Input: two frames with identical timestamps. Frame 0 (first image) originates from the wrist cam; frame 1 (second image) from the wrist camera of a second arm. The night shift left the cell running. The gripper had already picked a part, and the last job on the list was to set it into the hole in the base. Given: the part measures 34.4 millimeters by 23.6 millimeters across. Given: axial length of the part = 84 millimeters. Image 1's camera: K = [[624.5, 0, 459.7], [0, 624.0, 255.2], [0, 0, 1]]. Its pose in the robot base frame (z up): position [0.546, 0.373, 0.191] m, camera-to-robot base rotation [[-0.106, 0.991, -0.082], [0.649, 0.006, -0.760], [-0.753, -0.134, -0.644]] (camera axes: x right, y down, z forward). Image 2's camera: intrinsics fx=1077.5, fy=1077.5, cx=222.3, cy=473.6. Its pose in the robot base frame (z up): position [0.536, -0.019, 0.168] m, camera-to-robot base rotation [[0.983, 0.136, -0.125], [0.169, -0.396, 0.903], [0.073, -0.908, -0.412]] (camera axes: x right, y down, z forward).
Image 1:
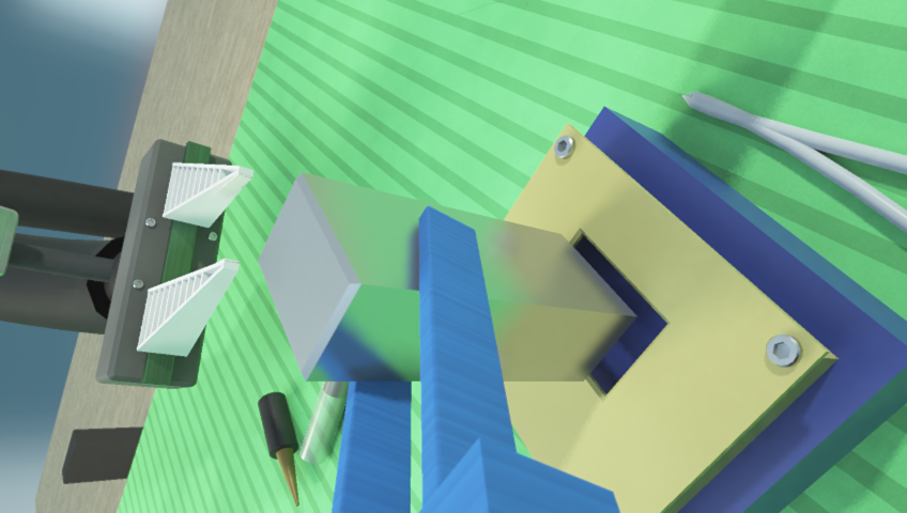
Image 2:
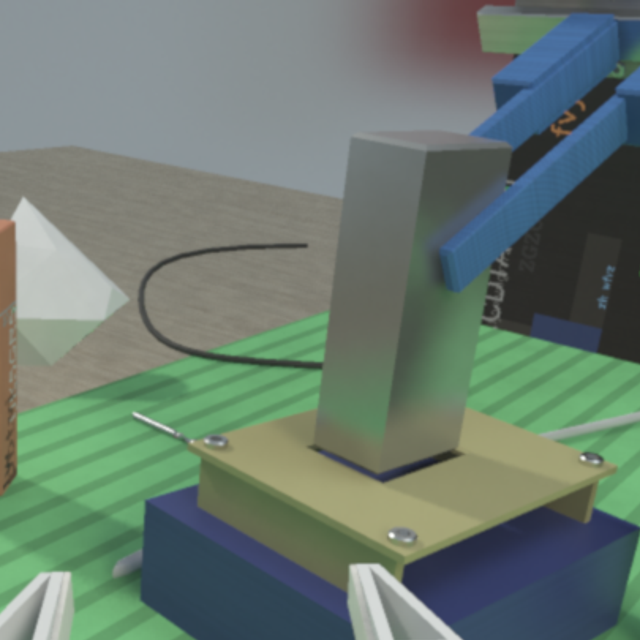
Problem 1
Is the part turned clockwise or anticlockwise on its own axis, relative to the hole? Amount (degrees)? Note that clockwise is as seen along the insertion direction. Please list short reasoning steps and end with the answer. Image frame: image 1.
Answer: Across its tip, its midline runs from [553, 332] to [597, 276]
Matched to the hole, that would run from [553, 332] to [597, 276]
So it's rolled about 0°
Answer: 0°
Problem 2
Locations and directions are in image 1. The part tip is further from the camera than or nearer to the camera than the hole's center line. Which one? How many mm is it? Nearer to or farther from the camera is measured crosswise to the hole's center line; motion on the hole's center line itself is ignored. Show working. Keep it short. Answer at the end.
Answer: Image 1: tip at [574, 305], hole at [590, 311]
Image 2: tip at [385, 449], hole at [390, 449]
Let g be the gap along the axis, d the offset away from image 1's camera, and s the offset downward in image 1
s ≈ -1.1 mm
In image 1 it looks 4.5 mm out along the axis: 0.61 g + 0.79 d = 4.5
In image 2 it looks -0.1 mm out along the axis: 0.93 g - 0.38 d = -0.1
Solving: g = 1.7 mm, d = 4.4 mm
Answer: further, 4.4 mm
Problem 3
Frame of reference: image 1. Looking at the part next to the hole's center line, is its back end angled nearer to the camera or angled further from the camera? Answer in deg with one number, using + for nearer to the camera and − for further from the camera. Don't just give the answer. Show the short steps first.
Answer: If it were straight, the part would be seen about 39° from end-on
It's seen about 38° from end-on
Its back end leans 39 - 38 = 1° nearer to the camera, so its tip points further from the camera
Answer: 1
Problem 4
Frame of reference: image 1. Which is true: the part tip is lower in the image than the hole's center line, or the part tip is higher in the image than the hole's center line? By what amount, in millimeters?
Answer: higher, 1.1 mm
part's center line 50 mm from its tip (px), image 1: [435, 287]
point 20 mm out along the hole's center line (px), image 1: [542, 305]
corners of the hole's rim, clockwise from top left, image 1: [579, 232], [665, 323], [602, 396], [529, 301]
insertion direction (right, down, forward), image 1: [0.75, 0.13, 0.64]
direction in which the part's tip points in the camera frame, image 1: [0.75, 0.13, 0.65]
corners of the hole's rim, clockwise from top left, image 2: [310, 447], [396, 421], [468, 451], [382, 481]
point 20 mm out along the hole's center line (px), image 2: [400, 382]
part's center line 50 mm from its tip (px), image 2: [412, 272]
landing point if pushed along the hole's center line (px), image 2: [385, 454]
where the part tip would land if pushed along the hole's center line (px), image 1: [578, 305]
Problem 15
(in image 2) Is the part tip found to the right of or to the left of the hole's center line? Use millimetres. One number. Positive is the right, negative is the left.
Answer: -1.1
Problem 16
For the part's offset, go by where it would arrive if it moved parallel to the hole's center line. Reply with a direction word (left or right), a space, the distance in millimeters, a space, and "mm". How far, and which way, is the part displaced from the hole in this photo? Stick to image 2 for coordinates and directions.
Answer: left 1.1 mm
